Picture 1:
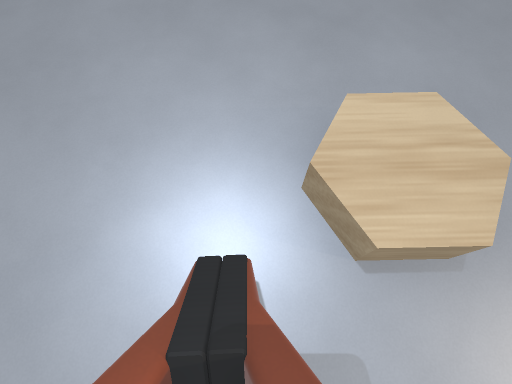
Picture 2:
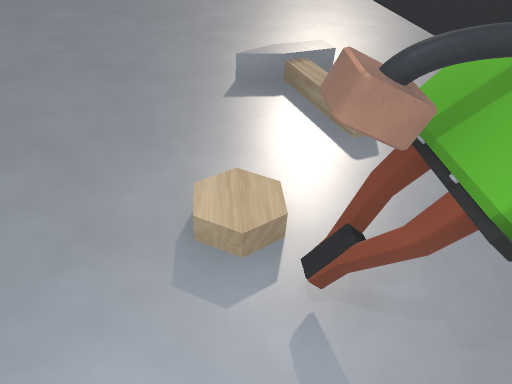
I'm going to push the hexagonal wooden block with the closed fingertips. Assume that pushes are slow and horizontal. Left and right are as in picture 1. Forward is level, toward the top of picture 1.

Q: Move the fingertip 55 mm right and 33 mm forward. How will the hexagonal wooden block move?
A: It slides along with almost no turn.

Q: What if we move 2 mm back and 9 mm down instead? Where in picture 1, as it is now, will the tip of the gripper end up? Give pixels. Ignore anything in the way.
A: [226, 286]

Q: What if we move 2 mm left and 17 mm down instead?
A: [224, 282]
